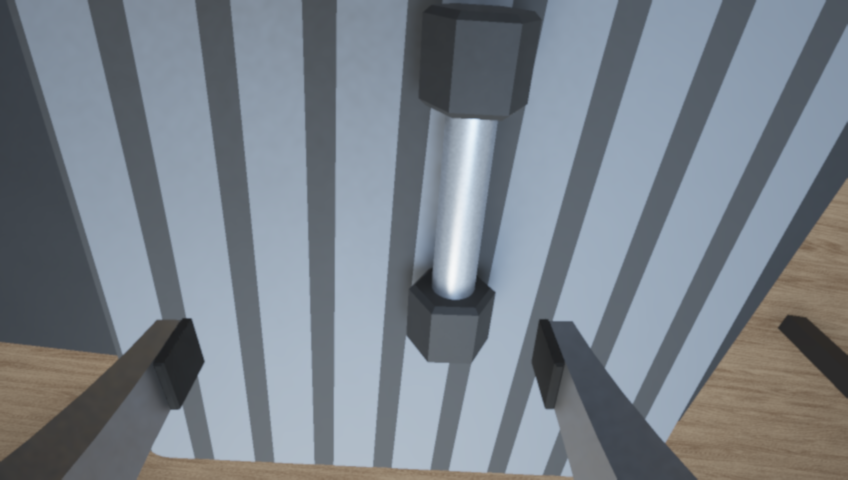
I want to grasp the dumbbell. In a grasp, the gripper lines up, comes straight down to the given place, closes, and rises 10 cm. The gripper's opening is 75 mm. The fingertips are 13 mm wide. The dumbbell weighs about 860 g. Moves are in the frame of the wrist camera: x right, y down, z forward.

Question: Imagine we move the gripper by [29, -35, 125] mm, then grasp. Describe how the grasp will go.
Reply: It slips out of the fingers as they lift.
